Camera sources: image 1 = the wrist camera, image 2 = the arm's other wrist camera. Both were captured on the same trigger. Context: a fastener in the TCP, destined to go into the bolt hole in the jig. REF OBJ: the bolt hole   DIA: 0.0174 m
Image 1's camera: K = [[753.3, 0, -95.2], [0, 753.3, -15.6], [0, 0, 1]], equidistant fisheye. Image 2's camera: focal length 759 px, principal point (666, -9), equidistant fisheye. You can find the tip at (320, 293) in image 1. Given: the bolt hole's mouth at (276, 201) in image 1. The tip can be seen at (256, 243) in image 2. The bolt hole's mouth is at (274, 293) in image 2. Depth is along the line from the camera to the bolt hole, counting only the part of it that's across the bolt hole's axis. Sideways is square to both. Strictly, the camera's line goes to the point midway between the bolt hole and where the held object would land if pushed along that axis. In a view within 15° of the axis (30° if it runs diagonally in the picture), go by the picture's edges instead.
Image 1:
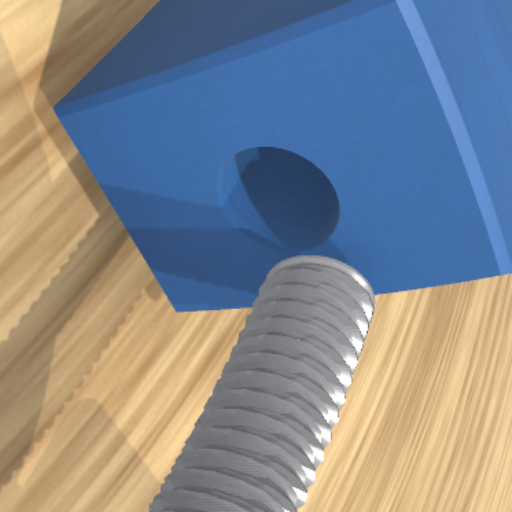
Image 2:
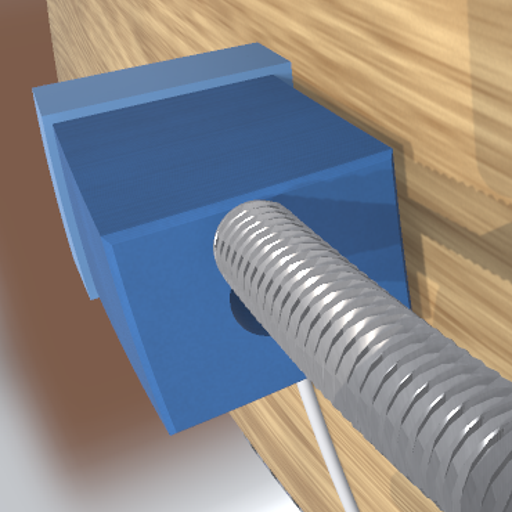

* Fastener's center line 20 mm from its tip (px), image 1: (269, 420)
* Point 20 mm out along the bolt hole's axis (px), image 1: (213, 311)
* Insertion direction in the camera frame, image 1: [0.67, -0.42, 0.61]
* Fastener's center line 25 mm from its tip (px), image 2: (321, 309)
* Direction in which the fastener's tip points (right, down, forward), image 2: [-0.76, -0.09, 0.64]
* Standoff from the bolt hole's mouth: 0.0041 m
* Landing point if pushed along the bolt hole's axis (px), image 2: (246, 233)
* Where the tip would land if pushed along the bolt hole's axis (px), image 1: (329, 271)
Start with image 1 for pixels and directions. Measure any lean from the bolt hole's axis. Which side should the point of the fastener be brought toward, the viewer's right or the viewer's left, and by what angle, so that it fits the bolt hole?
The viewer's right, 4°
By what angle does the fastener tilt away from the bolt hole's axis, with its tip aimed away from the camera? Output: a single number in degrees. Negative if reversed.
-2
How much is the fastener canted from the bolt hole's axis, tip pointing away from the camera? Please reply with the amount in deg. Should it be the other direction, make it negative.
-2
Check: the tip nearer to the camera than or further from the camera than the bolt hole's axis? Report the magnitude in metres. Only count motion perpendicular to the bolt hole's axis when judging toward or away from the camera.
Further, 0.0076 m
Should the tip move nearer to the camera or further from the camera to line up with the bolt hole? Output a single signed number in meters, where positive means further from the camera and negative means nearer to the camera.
-0.0076
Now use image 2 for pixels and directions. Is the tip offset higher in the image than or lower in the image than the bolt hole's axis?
Higher
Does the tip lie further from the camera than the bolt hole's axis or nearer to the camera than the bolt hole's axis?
Nearer
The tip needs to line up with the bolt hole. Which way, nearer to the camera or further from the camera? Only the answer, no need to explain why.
Further
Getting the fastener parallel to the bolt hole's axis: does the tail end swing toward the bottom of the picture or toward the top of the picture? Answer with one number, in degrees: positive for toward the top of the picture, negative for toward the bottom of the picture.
0
